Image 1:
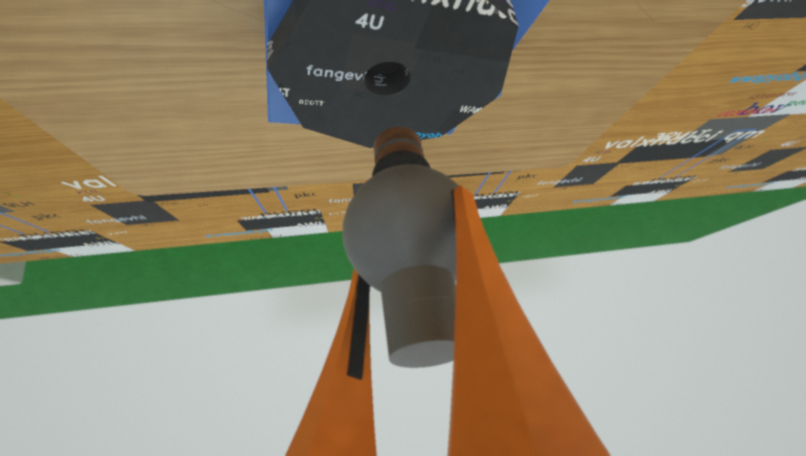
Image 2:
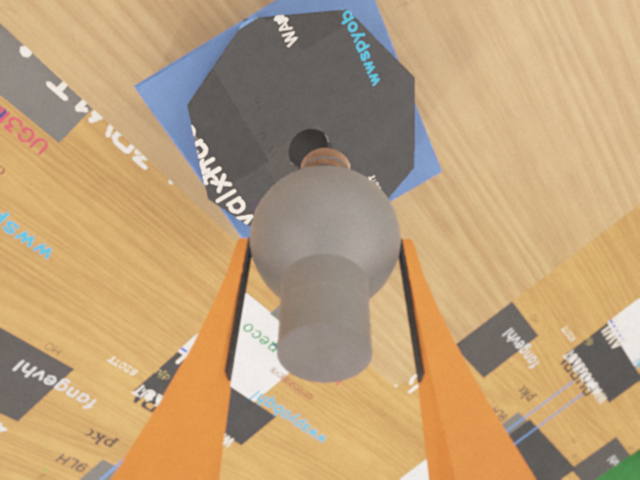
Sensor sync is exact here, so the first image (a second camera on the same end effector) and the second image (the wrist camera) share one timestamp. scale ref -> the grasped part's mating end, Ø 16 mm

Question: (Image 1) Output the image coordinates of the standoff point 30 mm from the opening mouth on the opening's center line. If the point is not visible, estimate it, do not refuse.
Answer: (397, 153)
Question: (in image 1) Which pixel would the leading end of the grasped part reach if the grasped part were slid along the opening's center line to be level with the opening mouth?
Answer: (387, 78)
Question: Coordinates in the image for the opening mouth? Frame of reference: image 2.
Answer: (310, 151)
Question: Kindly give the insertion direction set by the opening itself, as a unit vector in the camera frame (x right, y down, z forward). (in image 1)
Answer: [-0.13, -0.94, 0.32]
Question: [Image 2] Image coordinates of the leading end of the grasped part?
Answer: (325, 170)
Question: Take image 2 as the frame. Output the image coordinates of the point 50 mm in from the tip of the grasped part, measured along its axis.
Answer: (324, 278)
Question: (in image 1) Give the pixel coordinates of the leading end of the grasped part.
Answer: (397, 145)
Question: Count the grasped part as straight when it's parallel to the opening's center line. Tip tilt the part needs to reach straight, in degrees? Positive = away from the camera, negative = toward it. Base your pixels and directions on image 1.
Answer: -18°
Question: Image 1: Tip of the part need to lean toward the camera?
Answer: Yes
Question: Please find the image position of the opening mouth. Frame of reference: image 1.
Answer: (387, 79)
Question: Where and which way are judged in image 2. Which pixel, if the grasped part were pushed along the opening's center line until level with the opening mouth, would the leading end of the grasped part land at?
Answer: (310, 151)
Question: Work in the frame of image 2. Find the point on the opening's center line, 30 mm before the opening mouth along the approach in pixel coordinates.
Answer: (328, 172)
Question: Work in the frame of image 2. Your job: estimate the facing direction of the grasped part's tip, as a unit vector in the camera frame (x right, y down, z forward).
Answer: [0.01, -0.61, 0.79]
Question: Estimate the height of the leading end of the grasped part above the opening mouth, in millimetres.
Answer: 27.1 mm
